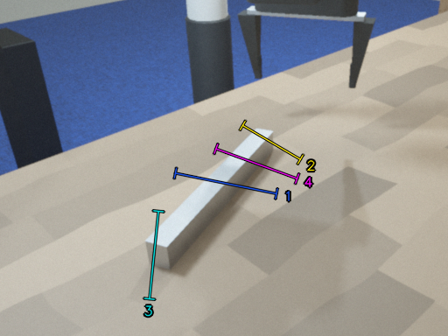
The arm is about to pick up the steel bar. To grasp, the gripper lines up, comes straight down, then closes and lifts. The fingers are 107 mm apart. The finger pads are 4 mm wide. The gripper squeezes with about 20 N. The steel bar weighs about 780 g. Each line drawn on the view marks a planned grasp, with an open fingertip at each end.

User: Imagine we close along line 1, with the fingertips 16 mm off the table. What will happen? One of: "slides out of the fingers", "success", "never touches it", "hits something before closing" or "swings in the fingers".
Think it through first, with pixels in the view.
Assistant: Open fingertips: (175, 173) and (276, 193)
Way in: clear.
The fingers overlap it by 7 mm from their tips.
Width at the pads: 19 mm
Once gripped, the pads press on it head-on.
Weight: about 780 g
Center of mass: (220, 187), 2 mm horizontally from the middle of where it's gripped
The pads can hold that.
Answer: success
